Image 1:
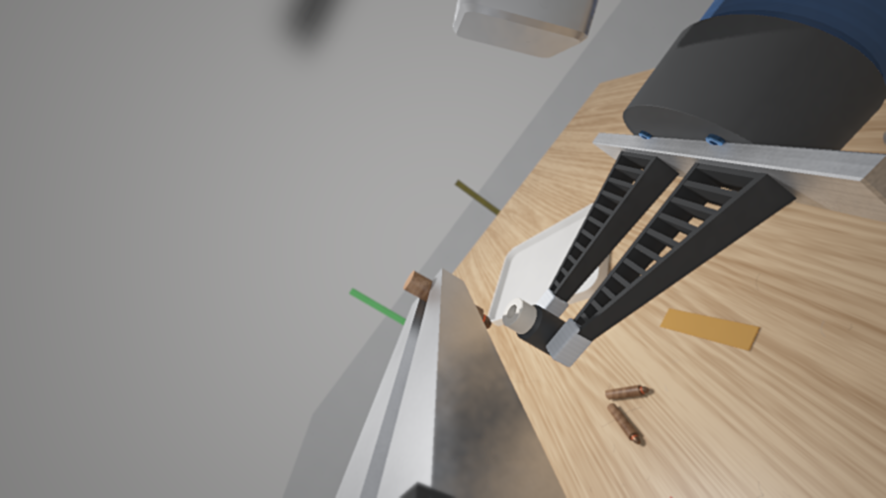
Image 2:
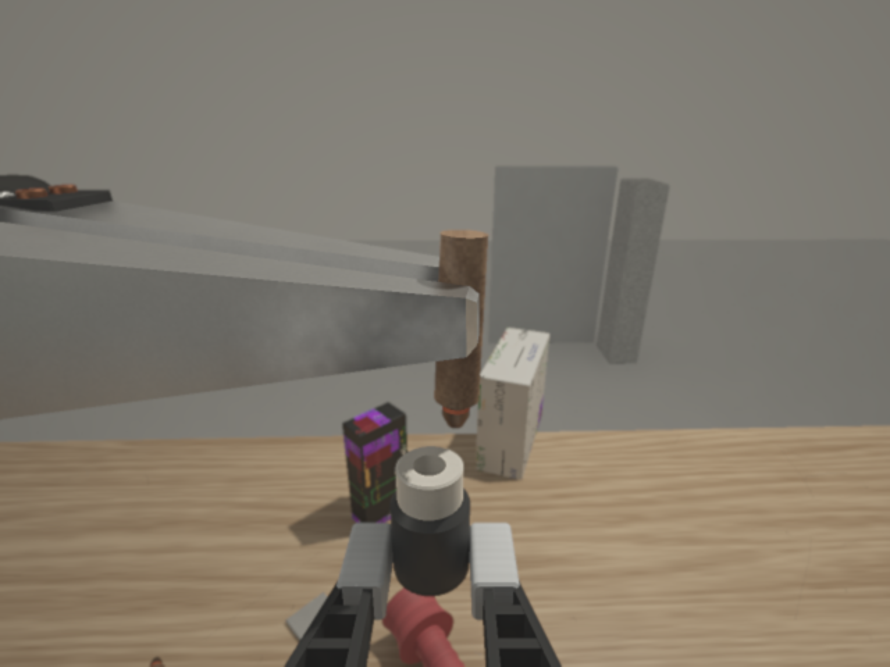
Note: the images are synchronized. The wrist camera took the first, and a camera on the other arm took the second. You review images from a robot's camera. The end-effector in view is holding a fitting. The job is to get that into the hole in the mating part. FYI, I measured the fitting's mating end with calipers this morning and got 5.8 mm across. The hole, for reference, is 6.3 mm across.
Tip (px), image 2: (455, 424)
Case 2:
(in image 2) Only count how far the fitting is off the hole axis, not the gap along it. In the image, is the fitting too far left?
No
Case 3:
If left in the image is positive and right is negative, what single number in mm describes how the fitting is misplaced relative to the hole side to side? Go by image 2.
-5.2 mm
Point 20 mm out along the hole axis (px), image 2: (427, 369)
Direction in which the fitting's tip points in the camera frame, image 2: [-0.04, 0.93, 0.36]
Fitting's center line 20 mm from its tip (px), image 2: (459, 335)
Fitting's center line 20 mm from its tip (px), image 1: (449, 302)
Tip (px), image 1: (489, 325)
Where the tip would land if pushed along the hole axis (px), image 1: (491, 326)
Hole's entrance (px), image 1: (511, 311)
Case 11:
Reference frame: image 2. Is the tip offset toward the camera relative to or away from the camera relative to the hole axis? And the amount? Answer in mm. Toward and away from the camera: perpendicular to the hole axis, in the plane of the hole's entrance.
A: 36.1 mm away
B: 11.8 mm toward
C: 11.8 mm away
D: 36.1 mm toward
C
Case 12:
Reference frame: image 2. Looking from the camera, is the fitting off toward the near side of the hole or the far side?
Far side
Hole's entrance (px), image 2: (429, 465)
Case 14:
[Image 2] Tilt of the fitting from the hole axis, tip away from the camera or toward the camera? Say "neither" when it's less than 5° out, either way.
neither
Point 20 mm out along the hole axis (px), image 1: (471, 287)
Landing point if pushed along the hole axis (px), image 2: (455, 428)
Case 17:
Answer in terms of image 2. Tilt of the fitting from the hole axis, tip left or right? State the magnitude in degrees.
2° left
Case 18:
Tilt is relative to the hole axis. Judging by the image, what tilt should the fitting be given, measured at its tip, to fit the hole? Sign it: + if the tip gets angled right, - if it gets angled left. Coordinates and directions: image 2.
2°
